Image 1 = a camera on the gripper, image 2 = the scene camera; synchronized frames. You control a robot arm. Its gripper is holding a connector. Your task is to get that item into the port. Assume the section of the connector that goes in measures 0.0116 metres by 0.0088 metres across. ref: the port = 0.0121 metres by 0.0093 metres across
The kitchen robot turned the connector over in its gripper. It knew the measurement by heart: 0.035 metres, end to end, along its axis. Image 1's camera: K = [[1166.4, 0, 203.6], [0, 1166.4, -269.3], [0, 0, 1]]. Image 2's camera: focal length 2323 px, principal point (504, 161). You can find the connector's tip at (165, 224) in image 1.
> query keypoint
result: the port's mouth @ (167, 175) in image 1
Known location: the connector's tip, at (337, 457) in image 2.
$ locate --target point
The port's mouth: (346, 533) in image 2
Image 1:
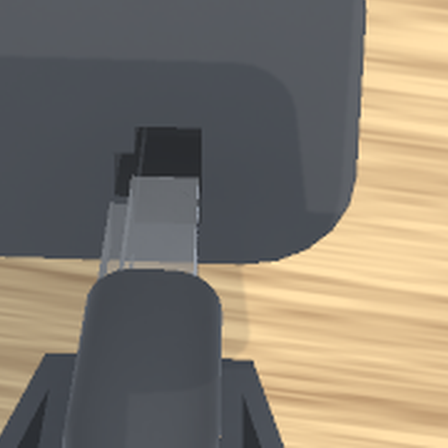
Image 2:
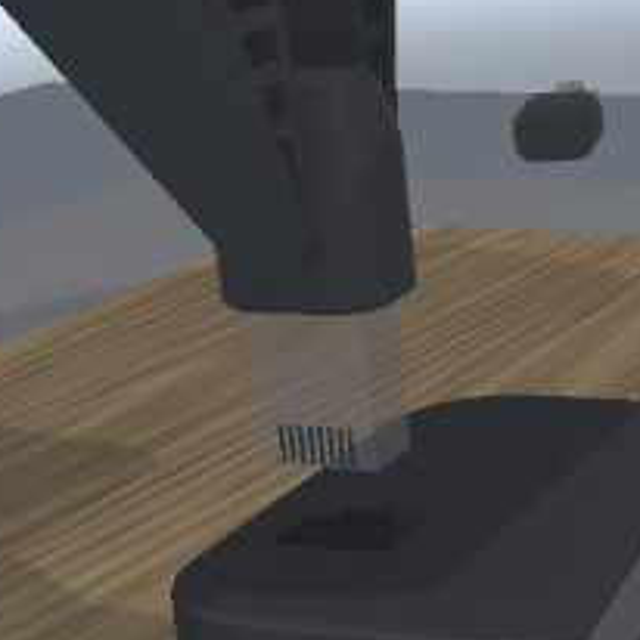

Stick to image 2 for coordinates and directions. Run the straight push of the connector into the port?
Yes. It's lined up and straight, so slide it straight in.
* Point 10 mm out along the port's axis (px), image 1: (161, 243)
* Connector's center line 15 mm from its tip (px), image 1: (154, 342)
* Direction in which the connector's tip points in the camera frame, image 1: [0.03, -0.29, 0.96]
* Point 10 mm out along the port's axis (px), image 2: (334, 428)
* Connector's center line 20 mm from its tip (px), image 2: (313, 242)
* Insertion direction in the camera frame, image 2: [0.09, 0.97, 0.20]
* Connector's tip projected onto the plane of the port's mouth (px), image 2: (345, 534)
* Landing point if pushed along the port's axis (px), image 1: (169, 175)
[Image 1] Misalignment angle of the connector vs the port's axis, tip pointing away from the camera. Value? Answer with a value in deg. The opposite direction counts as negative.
0
